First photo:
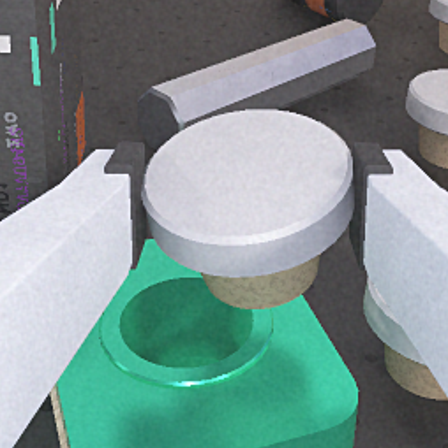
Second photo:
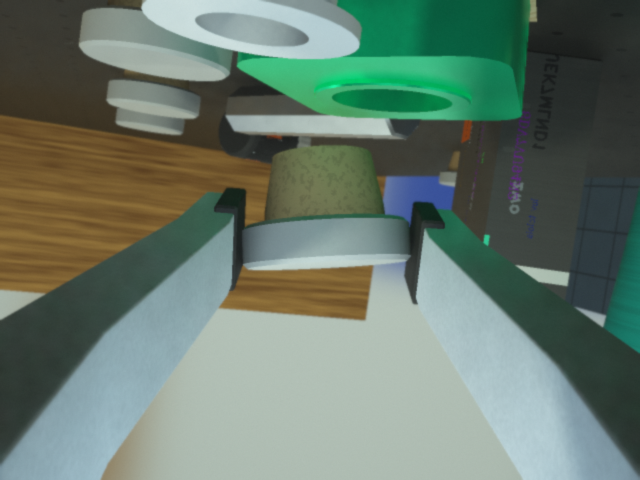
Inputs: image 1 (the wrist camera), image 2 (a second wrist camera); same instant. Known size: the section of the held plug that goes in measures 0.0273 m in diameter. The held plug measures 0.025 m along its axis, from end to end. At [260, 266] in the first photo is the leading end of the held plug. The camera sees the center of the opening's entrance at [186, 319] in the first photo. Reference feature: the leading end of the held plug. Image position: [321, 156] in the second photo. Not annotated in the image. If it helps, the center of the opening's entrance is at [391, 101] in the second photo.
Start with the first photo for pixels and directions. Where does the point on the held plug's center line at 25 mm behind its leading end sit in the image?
[245, 167]
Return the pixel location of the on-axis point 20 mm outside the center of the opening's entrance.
[182, 242]
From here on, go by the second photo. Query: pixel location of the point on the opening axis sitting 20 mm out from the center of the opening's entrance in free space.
[384, 188]
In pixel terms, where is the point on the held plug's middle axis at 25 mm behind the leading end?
[327, 264]
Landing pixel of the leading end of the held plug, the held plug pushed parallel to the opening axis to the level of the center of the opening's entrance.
[325, 97]
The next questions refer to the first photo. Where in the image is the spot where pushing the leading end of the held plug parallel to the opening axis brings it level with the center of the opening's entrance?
[260, 318]
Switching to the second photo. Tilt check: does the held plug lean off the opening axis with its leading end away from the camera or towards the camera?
away
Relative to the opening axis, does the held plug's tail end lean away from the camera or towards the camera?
towards
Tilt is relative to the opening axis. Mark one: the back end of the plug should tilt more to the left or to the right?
left
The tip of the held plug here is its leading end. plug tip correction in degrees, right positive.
7
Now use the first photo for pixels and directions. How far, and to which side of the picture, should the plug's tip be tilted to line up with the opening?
7° to the left
